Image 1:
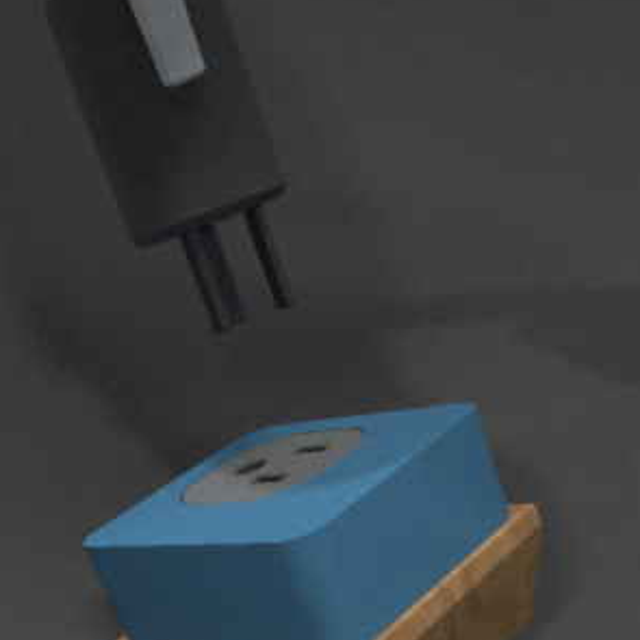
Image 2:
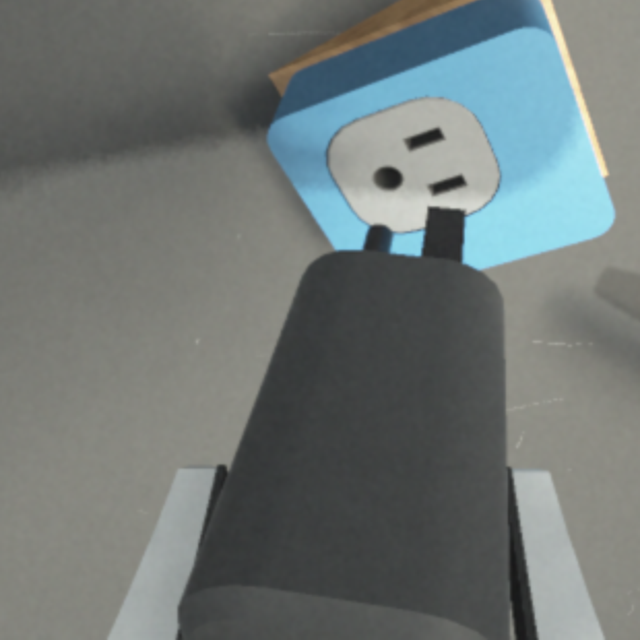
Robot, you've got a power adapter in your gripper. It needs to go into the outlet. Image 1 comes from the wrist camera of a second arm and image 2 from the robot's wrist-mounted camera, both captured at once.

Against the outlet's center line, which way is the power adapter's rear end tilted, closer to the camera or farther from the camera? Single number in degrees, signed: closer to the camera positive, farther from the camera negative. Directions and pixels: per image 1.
-5

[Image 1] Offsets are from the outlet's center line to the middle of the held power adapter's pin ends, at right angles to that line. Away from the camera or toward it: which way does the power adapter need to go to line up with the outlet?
toward

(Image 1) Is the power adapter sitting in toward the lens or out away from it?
out

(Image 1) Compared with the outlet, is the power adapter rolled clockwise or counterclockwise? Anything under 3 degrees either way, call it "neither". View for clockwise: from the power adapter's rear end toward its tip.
clockwise
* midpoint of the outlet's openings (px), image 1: (271, 465)
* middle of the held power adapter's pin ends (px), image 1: (247, 321)
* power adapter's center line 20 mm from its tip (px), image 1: (208, 215)
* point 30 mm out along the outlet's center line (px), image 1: (213, 317)
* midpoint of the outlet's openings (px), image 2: (413, 170)
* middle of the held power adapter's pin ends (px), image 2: (414, 236)
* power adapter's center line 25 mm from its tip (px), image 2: (395, 351)
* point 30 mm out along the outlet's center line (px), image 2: (407, 272)
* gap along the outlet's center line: 26.9 mm
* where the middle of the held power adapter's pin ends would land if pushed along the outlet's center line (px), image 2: (418, 149)
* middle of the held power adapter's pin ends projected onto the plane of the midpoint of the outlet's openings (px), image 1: (297, 454)
